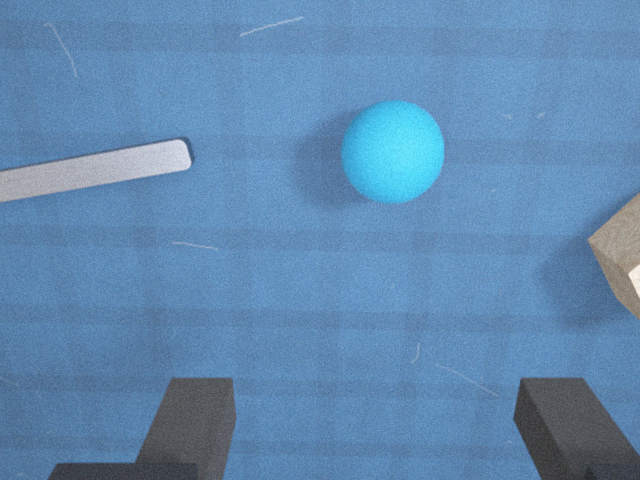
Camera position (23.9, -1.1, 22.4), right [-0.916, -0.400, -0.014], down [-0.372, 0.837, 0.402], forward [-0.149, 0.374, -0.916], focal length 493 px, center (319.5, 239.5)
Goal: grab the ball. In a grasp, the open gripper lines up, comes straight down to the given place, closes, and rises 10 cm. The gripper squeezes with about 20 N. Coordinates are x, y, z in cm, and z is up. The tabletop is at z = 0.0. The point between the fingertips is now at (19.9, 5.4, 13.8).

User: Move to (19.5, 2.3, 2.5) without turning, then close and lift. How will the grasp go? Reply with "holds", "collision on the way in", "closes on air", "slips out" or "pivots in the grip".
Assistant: holds

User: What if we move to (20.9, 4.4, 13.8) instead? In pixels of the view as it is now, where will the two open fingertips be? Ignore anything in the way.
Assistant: (204, 346) and (498, 346)

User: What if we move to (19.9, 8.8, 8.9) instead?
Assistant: (225, 370) and (409, 369)

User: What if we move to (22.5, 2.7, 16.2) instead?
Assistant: (102, 326) and (521, 325)
